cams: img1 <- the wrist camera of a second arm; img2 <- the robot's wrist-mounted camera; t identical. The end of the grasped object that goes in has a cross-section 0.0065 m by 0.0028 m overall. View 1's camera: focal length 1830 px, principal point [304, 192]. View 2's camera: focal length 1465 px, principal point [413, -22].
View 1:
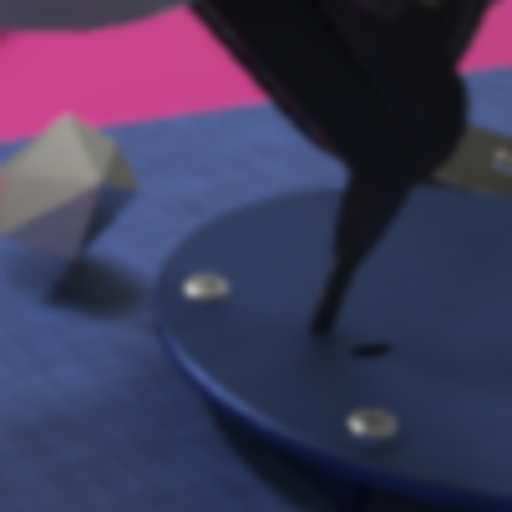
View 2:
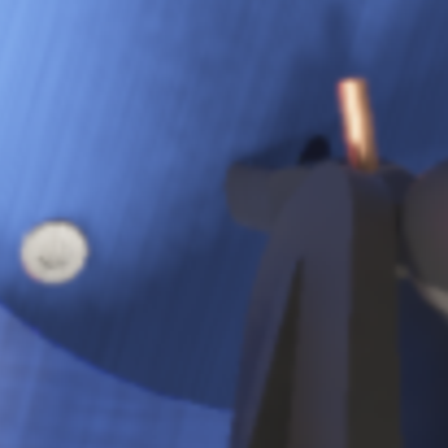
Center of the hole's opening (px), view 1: [370, 349]
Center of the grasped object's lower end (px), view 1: [319, 328]
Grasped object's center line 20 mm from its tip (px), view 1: [370, 207]
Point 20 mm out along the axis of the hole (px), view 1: [390, 221]
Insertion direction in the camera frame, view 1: [-0.12, 0.91, 0.39]
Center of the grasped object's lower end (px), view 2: [237, 193]
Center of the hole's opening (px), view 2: [313, 168]
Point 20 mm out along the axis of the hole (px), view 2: [369, 224]
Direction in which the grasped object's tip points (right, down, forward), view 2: [-0.47, 0.05, 0.88]
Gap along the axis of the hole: 0.7 mm
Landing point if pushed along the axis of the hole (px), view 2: [236, 191]
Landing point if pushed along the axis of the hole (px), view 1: [319, 332]
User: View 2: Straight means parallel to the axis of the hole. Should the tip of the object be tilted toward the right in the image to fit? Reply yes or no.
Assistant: yes
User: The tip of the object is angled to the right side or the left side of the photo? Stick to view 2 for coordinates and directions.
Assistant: It is angled to the left side.
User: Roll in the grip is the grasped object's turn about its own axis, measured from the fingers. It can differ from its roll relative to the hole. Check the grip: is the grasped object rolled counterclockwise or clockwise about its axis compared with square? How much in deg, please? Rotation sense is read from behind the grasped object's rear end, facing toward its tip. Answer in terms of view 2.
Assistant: 27.9 degrees counterclockwise
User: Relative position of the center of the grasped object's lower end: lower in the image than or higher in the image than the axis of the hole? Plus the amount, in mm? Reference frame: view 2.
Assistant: 1.7 mm lower
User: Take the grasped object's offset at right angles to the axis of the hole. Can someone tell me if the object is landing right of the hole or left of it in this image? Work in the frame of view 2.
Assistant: It's landing left of it.
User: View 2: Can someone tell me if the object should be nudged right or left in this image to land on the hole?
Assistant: It should be nudged right.
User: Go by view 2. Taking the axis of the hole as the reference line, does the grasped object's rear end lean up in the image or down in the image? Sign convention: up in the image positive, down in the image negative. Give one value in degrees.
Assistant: 9.4
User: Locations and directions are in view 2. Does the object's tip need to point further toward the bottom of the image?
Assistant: No
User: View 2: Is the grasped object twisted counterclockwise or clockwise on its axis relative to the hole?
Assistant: Counterclockwise
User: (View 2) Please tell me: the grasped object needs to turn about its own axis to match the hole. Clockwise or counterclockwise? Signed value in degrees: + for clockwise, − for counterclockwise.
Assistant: 23.1
